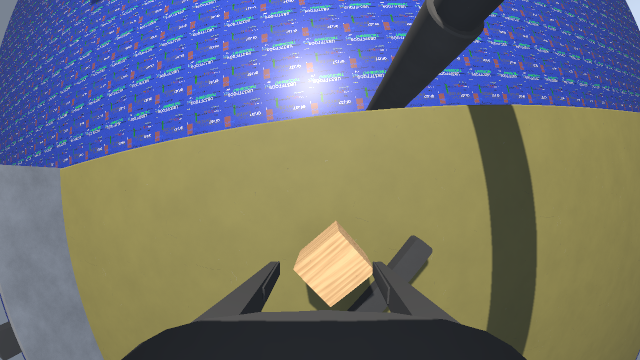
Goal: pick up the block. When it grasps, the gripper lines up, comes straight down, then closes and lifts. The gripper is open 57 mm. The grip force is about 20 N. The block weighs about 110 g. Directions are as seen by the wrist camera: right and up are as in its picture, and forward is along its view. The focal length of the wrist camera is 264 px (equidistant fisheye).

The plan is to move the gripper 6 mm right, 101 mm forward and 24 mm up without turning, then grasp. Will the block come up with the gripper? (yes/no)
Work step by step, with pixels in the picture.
Open fingertips: (301, 211) and (359, 211)
Their height above the table: 36 mm
Way in: clear.
Between the pads: nothing. They close 10 mm to the side of it.
Answer: no

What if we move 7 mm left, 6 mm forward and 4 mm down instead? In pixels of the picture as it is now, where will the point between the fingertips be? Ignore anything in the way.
(315, 271)

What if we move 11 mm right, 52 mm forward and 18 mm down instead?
(337, 267)

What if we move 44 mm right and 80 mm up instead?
(398, 138)

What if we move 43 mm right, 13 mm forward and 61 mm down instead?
(382, 335)
